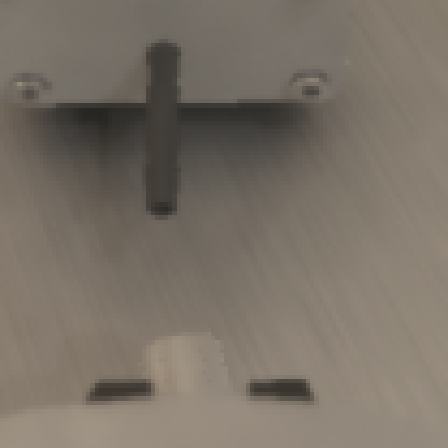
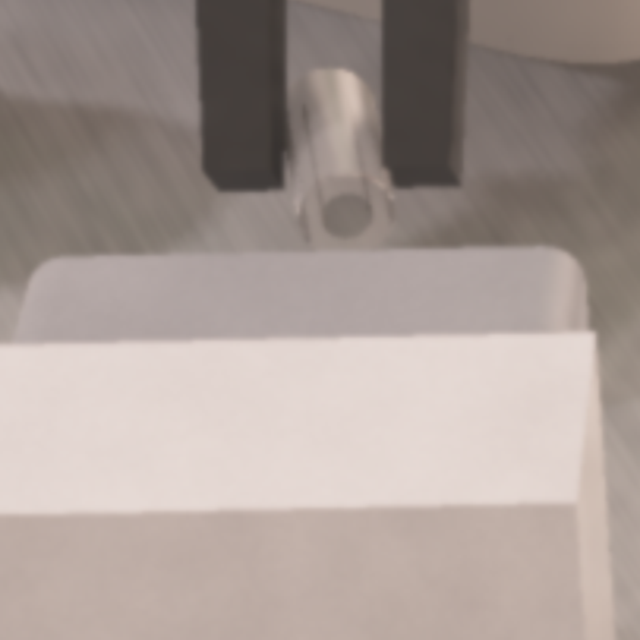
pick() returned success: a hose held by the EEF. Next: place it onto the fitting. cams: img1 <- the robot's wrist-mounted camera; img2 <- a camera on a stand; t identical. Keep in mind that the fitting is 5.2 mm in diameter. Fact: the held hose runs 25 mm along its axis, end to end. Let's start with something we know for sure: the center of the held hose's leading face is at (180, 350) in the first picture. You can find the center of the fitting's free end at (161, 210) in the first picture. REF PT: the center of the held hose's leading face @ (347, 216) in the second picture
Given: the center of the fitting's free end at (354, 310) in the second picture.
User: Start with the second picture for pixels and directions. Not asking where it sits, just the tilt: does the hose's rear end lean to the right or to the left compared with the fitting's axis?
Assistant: left

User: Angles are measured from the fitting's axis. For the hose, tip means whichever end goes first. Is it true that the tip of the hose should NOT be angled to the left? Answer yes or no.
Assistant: no

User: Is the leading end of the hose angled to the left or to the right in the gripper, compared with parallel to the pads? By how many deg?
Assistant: 10 degrees right

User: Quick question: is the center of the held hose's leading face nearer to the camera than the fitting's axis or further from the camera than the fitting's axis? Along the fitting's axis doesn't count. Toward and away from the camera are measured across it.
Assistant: further

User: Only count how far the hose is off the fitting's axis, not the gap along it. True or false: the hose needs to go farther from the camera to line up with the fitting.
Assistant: False

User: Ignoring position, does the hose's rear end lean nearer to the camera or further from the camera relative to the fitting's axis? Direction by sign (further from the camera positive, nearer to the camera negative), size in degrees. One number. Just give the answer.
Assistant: 3
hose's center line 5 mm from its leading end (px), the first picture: (187, 387)
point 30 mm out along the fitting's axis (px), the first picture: (159, 417)
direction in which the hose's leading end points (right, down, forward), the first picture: [-0.19, -0.75, 0.64]
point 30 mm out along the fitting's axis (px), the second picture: (378, 173)
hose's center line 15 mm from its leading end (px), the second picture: (335, 152)
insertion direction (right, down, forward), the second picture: [0.00, 0.47, -0.88]
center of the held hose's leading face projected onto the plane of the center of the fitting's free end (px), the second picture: (329, 313)
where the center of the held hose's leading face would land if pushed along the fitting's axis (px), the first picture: (180, 211)
